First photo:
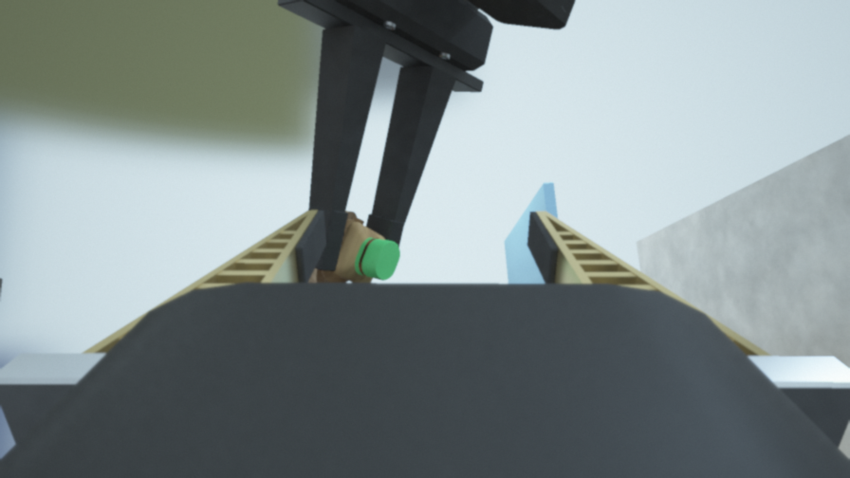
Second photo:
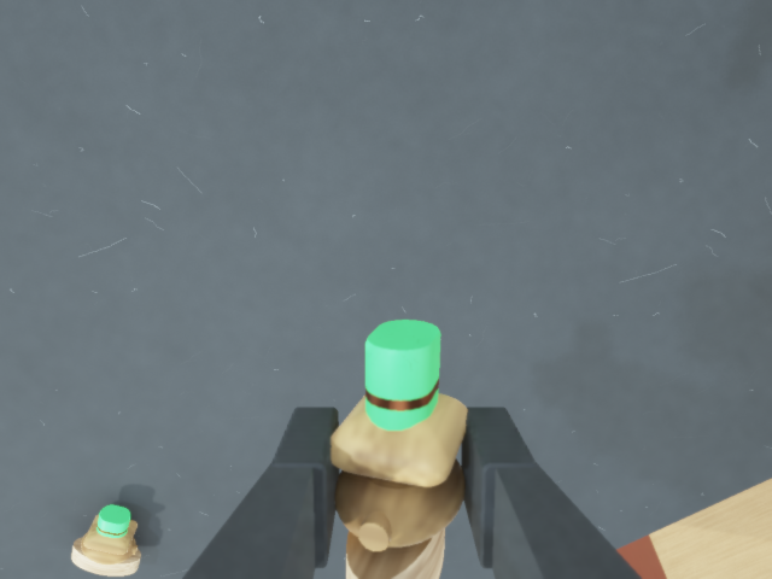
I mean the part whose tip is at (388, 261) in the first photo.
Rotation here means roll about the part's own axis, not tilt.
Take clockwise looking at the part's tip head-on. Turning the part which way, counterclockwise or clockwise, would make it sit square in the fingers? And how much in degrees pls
Counterclockwise, 17°

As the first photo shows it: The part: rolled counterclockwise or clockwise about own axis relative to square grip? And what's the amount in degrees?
Clockwise, 17°

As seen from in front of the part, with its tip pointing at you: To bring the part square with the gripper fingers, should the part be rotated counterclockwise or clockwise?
Counterclockwise

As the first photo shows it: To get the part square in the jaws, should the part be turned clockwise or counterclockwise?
Counterclockwise
